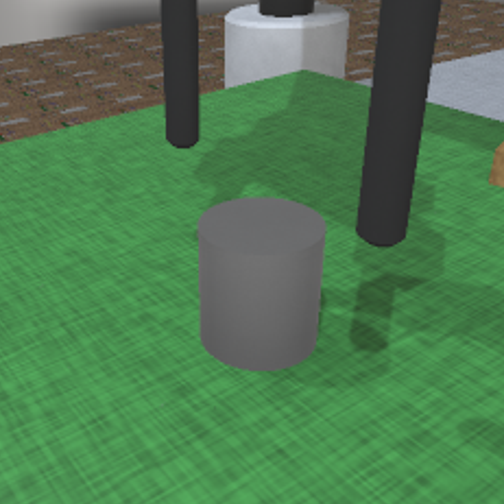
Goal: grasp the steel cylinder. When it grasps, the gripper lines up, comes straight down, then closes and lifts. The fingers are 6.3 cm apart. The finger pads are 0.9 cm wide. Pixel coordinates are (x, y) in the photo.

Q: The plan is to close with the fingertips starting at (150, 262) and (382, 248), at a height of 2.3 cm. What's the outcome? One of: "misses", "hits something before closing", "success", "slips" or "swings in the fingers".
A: success
